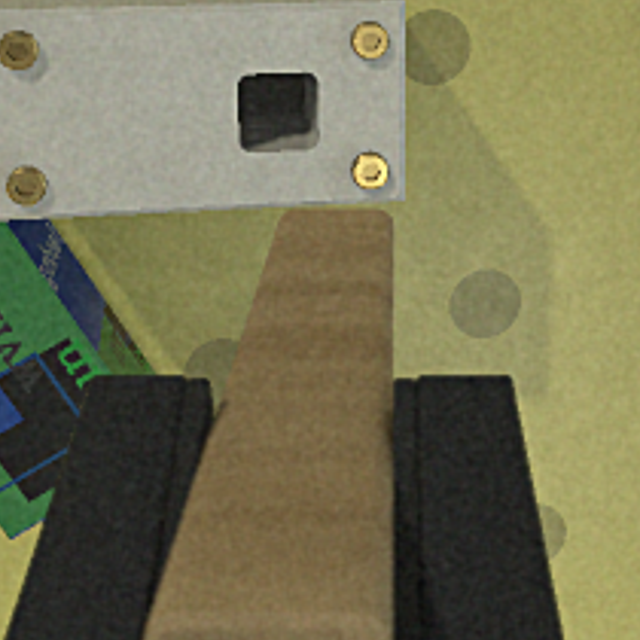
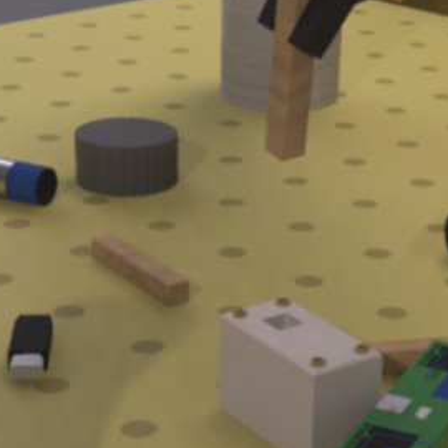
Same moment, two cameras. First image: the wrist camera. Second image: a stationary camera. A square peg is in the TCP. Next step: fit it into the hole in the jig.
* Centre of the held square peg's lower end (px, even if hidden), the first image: (336, 263)
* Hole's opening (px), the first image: (278, 112)
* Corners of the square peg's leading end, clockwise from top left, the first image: (283, 213), (388, 213), (388, 313), (285, 313)
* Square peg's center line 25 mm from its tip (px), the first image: (322, 361)
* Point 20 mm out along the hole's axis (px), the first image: (290, 148)
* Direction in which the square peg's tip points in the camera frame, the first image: [0.00, -0.17, 0.98]
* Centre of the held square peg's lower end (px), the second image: (284, 152)
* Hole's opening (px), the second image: (283, 321)
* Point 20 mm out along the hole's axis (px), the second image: (284, 272)
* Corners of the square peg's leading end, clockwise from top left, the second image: (265, 149), (288, 144), (304, 155), (281, 161)
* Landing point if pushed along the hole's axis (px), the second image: (280, 321)
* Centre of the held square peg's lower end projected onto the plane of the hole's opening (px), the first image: (282, 107)
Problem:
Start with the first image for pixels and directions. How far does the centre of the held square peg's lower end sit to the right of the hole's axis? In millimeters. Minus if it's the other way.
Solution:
0.5
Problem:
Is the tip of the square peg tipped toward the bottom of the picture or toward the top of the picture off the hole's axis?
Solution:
Down
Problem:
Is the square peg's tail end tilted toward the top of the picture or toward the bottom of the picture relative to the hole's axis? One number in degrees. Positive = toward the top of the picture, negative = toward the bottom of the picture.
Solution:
3
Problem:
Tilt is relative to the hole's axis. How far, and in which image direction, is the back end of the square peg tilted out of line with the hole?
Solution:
9° to the left
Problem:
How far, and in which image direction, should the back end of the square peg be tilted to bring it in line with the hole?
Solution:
9° to the right
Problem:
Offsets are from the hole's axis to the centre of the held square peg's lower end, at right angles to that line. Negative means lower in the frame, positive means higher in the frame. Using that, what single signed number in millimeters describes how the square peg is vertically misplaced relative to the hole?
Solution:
+0.8 mm
